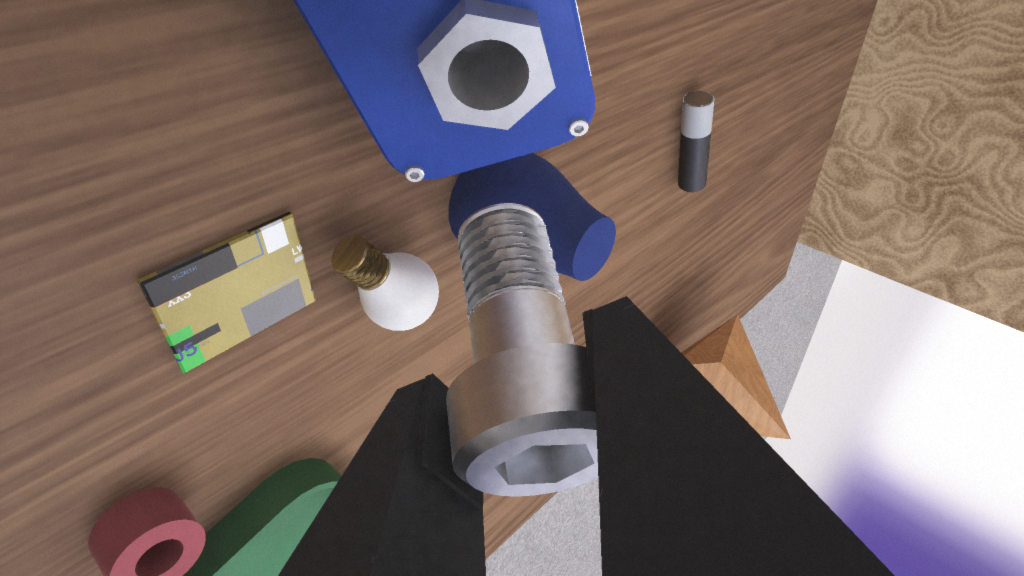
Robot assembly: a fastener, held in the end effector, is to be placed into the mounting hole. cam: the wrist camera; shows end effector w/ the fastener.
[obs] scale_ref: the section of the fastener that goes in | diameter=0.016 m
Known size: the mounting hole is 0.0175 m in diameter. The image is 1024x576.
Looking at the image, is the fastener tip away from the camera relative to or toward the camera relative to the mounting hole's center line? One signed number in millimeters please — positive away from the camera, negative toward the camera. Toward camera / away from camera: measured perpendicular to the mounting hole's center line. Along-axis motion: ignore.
1.4
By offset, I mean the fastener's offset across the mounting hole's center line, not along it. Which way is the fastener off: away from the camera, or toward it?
away
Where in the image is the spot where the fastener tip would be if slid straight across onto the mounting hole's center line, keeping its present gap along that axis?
(509, 226)
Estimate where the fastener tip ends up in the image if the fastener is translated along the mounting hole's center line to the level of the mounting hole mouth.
(482, 83)
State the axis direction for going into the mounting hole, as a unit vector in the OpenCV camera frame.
[-0.10, -0.79, 0.60]
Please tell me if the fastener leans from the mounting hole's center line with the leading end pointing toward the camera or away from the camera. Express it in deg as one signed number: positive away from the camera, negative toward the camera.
1
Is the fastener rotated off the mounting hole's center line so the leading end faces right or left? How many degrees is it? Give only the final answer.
3 deg left
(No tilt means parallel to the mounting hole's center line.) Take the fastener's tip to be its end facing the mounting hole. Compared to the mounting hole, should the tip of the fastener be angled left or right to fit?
Right.
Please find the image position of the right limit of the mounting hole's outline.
(529, 71)
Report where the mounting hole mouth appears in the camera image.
(488, 76)
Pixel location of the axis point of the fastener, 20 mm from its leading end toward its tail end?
(519, 326)
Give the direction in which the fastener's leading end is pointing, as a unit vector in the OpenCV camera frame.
[-0.15, -0.78, 0.61]
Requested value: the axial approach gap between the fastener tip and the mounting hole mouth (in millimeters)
43.5
